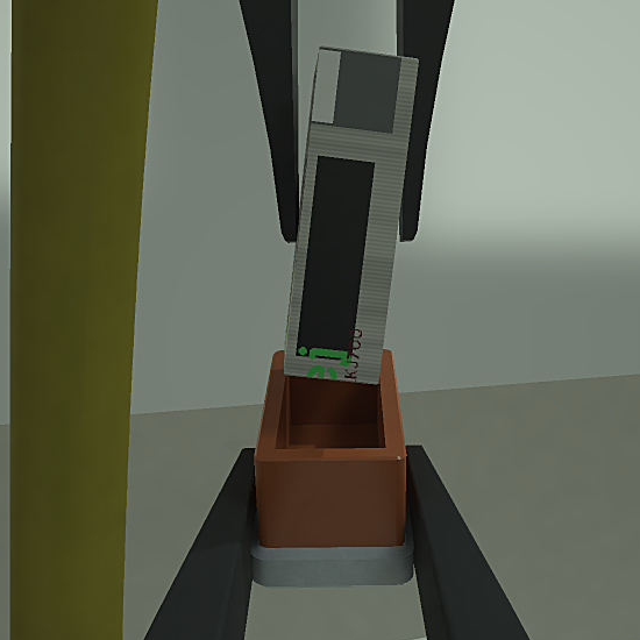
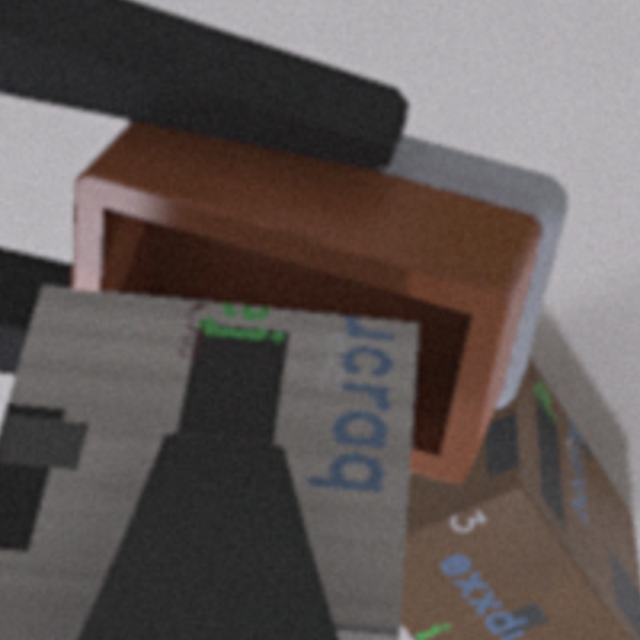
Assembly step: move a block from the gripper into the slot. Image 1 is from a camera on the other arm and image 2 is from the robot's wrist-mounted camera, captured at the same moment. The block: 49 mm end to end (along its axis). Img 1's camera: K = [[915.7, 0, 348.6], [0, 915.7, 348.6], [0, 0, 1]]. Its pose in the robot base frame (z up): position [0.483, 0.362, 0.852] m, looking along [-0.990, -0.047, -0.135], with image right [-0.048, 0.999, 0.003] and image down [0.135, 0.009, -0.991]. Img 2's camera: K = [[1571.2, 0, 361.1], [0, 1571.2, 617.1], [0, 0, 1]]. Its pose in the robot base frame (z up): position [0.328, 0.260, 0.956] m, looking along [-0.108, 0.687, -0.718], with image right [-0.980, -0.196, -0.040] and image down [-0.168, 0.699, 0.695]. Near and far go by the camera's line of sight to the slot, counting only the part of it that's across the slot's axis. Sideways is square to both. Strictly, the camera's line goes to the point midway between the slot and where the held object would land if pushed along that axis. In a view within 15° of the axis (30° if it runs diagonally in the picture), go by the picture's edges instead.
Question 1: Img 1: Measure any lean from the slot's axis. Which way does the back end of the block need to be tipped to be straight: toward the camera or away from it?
The back end needs to be tipped toward the camera.
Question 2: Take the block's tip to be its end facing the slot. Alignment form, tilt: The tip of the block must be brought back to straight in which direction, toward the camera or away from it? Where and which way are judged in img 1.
The tip must be brought back 14° away from the camera.
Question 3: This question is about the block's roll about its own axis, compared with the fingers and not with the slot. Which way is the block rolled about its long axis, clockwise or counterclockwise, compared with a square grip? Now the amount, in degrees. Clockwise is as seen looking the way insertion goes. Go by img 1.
4 degrees counterclockwise
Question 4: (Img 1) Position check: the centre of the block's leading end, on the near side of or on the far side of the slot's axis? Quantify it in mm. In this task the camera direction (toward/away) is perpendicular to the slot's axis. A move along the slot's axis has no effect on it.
2 mm to the near side
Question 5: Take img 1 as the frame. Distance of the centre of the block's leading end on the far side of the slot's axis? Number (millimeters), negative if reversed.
-2
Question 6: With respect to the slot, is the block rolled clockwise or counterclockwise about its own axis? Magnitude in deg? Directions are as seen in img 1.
3 degrees counterclockwise
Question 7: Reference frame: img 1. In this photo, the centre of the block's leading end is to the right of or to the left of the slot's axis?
Left
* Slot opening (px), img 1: (331, 396)
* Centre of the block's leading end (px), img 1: (326, 361)
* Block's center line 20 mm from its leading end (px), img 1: (339, 244)
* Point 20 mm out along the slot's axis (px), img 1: (329, 289)
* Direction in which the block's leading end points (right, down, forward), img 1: [-0.12, 0.98, 0.14]
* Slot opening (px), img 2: (275, 335)
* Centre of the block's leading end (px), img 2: (230, 361)
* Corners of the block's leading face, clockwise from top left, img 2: (43, 284), (418, 322), (403, 433), (54, 398)
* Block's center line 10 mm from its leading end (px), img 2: (217, 433)
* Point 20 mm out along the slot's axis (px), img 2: (205, 443)
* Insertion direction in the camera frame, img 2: [0.28, -0.63, 0.72]
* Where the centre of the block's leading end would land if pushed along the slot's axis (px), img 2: (256, 322)
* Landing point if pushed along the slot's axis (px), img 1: (327, 401)
